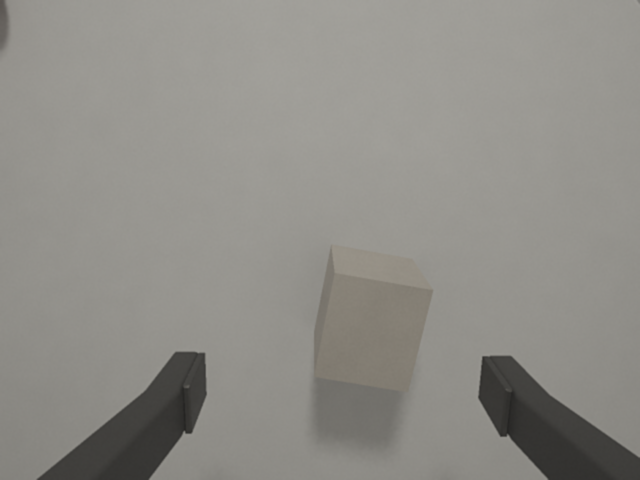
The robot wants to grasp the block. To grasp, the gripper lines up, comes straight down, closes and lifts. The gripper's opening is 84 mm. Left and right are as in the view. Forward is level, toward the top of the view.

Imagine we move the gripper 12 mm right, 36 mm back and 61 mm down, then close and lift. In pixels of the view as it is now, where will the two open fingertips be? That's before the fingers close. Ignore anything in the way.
(266, 381) and (458, 384)

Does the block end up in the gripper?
No.

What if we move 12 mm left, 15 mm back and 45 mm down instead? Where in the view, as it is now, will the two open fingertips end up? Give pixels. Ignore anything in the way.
(201, 353) and (412, 355)

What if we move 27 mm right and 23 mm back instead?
(295, 439) and (559, 442)

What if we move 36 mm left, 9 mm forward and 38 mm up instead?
(16, 419) and (380, 423)

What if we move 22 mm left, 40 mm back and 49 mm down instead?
(182, 406) and (384, 408)
